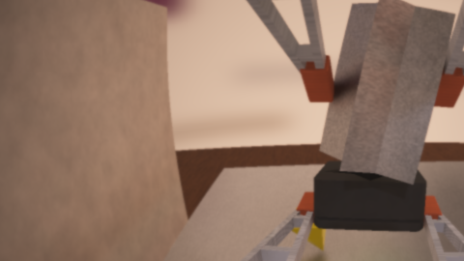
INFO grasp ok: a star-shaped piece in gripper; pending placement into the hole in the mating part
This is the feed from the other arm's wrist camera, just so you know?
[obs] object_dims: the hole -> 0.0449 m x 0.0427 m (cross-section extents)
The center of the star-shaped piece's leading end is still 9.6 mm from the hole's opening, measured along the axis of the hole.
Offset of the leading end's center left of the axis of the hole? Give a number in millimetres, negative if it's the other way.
-0.3
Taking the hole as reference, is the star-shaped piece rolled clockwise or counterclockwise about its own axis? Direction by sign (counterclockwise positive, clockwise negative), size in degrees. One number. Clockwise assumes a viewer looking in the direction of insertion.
-29
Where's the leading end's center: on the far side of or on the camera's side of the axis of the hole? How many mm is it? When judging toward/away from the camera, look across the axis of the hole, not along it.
Hard to tell from this view: somewhere between 41.0 mm to the camera's side and 29.0 mm to the camera's side. A closer look or another angle would help.
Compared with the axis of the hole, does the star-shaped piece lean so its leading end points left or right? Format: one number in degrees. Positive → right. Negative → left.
-11
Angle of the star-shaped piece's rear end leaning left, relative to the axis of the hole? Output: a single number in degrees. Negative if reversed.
-11
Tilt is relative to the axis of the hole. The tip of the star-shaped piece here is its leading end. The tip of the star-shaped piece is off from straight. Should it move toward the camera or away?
toward
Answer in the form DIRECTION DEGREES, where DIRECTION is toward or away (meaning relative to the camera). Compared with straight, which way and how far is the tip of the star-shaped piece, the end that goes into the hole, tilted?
away 4
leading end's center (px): [371, 164]
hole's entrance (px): [370, 170]
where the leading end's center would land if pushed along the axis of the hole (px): [370, 187]
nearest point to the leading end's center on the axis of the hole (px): [371, 152]
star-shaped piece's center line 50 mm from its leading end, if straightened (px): [375, 41]
